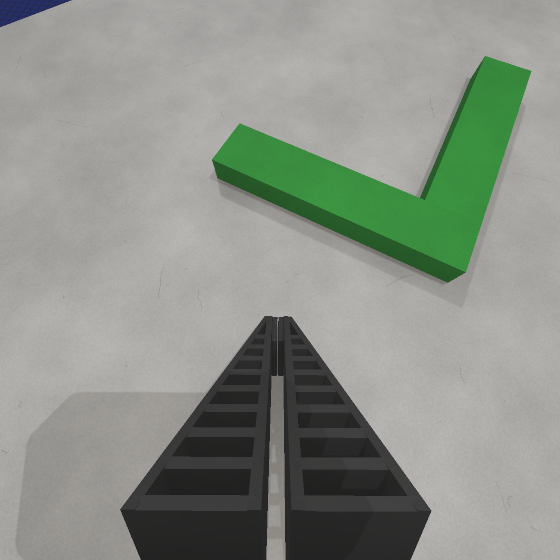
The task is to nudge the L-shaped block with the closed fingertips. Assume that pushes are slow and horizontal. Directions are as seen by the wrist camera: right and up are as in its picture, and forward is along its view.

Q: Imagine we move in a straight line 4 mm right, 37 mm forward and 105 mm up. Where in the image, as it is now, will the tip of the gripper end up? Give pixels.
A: (285, 123)

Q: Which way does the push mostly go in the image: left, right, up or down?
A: up

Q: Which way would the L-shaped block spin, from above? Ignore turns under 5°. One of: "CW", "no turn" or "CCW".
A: CW
